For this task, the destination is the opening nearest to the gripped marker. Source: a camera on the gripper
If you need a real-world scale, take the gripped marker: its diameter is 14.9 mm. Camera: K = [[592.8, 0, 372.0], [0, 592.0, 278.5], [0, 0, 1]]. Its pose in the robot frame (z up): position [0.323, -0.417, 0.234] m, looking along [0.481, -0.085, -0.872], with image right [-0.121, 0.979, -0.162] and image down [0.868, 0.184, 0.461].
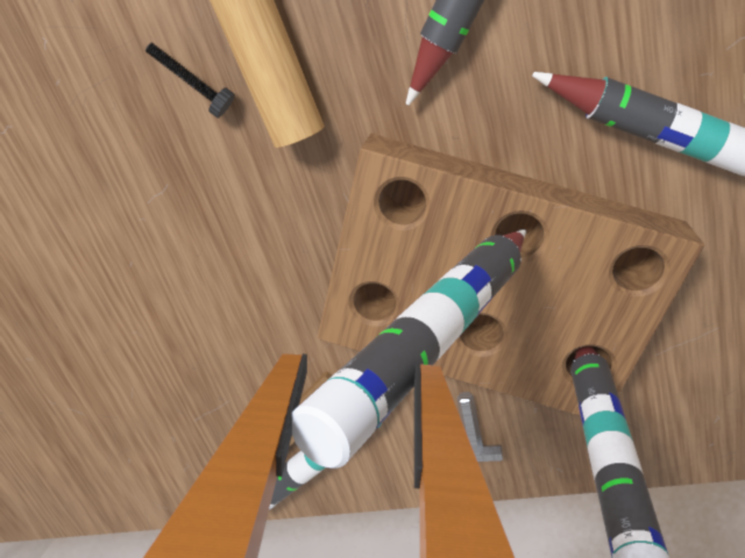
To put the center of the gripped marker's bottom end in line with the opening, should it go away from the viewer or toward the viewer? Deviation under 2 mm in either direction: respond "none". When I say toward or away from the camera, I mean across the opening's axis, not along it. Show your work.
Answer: Leading end at [523, 232], opening at [519, 237]
Gap along the axis ≈ 6.9 mm
Pushed straight in, it lands at [522, 224]
Its miss has a component of 12.2 px toward the viewer
Scale that way ≈ 2.46 px/mm
Offset = 12.2 / 2.46 = 5.0 mm
So: Away

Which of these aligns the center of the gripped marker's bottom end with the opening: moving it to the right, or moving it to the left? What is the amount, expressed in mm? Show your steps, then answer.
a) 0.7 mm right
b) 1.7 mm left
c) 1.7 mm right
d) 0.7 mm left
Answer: Leading end at [523, 232], opening at [519, 237]
Gap along the axis ≈ 6.9 mm
Pushed straight in, it lands at [522, 224]
Its miss has a component of 4.7 px to the right
Scale that way ≈ 2.76 px/mm
Offset = 4.7 / 2.76 = 1.7 mm
So: b

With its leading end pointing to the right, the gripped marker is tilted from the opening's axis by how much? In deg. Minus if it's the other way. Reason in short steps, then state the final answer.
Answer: Leading end at [523, 232]
50 mm back along its center line: [467, 288]
If it were straight, that would be at [534, 299]
The difference has a component of 64.6 px to the left
At about 3.48 px/mm, that's 64.6 / 3.48 = 18.6 mm
Its tail end leans asin(18.6 / 50) = 22° that way, so its leading end points to the right
So: 22

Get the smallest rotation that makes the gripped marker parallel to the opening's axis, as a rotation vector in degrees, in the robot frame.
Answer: [-22, -3, 0]

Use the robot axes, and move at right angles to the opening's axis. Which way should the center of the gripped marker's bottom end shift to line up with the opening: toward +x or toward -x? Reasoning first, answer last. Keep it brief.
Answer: Move to the right ≈ -1.7 mm, along [-0.36, 0.93, 0.00]
Move away from the viewer ≈ 5.0 mm, along [0.93, 0.36, 0.00]
x: -1.7 × -0.36 + 5.0 × 0.93 = 5.3 mm
So: +x

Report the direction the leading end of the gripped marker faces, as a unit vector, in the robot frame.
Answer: [-0.05, 0.38, -0.92]
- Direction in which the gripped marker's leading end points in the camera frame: [0.53, -0.40, 0.75]
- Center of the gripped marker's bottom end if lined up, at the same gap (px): [520, 245]
